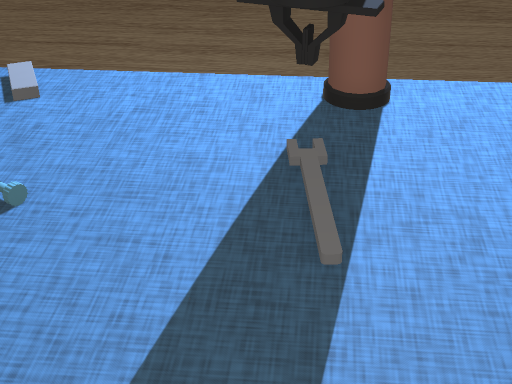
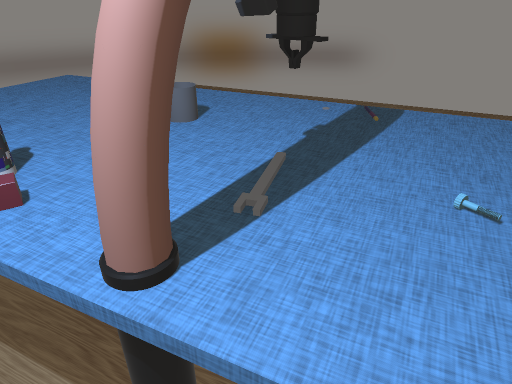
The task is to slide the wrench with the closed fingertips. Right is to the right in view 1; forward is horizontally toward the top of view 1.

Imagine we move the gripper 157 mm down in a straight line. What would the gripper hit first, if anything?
Nothing
